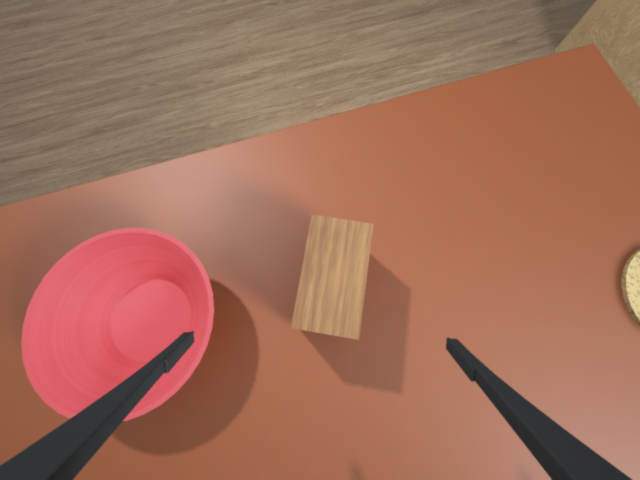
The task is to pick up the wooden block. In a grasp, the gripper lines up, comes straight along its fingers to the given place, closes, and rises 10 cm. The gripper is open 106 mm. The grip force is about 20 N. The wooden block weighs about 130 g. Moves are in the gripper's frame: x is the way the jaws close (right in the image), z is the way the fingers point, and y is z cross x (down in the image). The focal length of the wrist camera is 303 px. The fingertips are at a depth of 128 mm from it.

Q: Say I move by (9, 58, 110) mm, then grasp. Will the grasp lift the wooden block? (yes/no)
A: no

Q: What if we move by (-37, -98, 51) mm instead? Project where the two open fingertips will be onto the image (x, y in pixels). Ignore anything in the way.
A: (157, 118) and (354, 122)

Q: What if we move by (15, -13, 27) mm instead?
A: (245, 288) and (456, 293)

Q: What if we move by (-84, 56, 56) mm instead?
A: (104, 373) and (270, 377)

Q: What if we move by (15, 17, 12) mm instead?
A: (238, 359) and (465, 365)
